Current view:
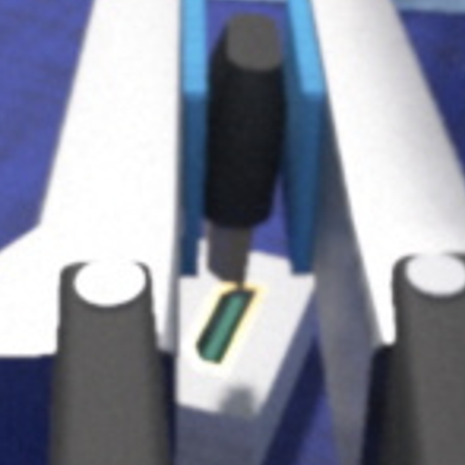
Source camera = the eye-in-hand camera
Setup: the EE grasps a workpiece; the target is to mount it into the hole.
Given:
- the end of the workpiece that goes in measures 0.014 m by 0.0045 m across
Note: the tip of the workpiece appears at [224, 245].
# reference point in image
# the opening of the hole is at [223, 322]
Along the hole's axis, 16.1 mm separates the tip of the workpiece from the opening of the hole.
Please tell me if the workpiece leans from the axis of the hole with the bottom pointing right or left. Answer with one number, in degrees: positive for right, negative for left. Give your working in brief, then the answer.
Bottom at [224, 245]
20 mm back along its center line: [244, 103]
If it were straight, that would be at [230, 105]
The difference has a component of 13.9 px right
At about 8.95 px/mm, that's 13.9 / 8.95 = 1.6 mm
Its rear end leans asin(1.6 / 20) = 5° that way, so its bottom points left
=> -5

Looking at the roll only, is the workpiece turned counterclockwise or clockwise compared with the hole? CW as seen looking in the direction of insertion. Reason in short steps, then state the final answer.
Across its bottom, its midline runs from [205, 244] to [243, 246]
Matched to the hole, that would run from [207, 240] to [242, 250]
So it's rolled about 21° counterclockwise
=> Counterclockwise

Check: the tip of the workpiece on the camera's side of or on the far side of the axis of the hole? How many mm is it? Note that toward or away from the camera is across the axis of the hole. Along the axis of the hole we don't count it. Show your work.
Bottom at [224, 245], hole at [223, 322]
Gap along the axis ≈ 16.1 mm
Pushed straight in, it lands at [220, 347]
Its miss has a component of 24.4 px towards the camera
Scale that way ≈ 5.9 px/mm
Offset = 24.4 / 5.9 = 4.1 mm
=> Camera's side, 4.1 mm

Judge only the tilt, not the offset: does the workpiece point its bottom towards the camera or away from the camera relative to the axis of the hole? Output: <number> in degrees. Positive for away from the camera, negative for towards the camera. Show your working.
Bottom at [224, 245]
20 mm back along its center line: [244, 103]
If it were straight, that would be at [230, 105]
The difference has a component of 2.8 px away from the camera
At about 5.15 px/mm, that's 2.8 / 5.15 = 0.5 mm
Its rear end leans asin(0.5 / 20) = 1° that way, so its bottom points towards the camera
=> -1
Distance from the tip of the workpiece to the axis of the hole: 4.1 mm
